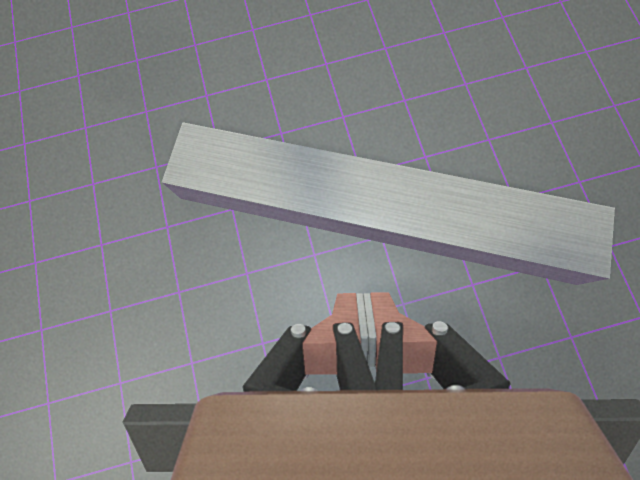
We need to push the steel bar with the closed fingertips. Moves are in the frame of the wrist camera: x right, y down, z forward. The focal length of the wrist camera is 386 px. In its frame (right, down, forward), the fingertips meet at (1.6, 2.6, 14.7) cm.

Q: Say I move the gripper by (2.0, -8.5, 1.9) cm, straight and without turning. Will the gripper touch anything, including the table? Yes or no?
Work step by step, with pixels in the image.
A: Path of the gripper's tip: (362, 307) to (404, 103)
Height above the table: 1.4 cm to 1.4 cm
After 2.4 cm, a finger hits the steel bar at (399, 232).
Answer: Yes
